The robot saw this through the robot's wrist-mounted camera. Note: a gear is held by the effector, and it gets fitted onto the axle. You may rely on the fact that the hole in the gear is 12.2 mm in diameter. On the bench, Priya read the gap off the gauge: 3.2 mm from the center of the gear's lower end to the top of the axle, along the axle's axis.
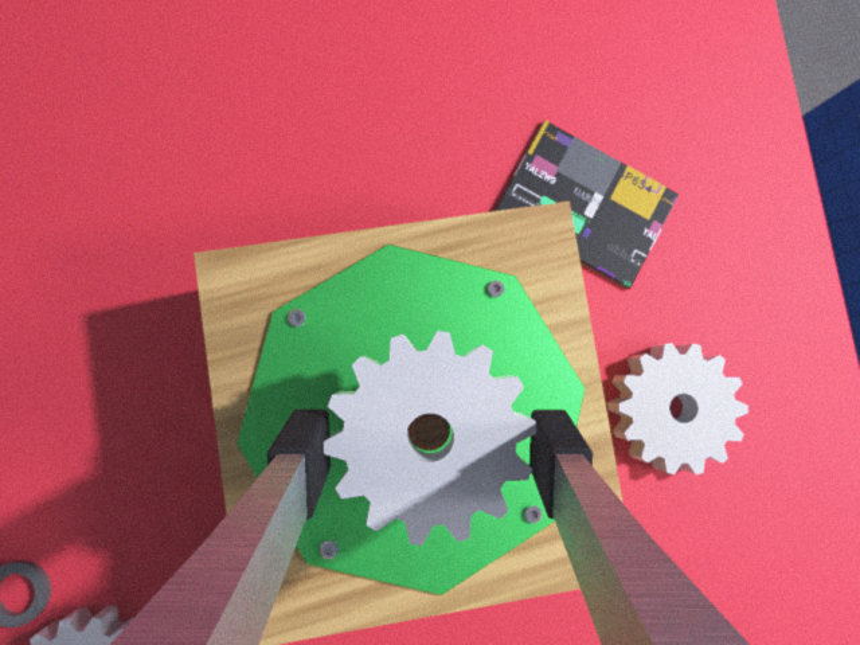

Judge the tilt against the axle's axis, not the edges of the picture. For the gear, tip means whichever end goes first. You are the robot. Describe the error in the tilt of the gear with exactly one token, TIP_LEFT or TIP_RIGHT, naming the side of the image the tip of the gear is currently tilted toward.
TIP_RIGHT

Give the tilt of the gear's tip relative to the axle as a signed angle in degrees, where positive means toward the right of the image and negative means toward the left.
+3°
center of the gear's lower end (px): [430, 430]
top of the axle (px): [429, 429]
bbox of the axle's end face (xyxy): [414, 414, 445, 445]
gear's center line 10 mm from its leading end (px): [430, 435]
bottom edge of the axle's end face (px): [429, 445]
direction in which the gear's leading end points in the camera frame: [0.00, 0.04, 1.00]
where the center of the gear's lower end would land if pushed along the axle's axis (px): [429, 429]
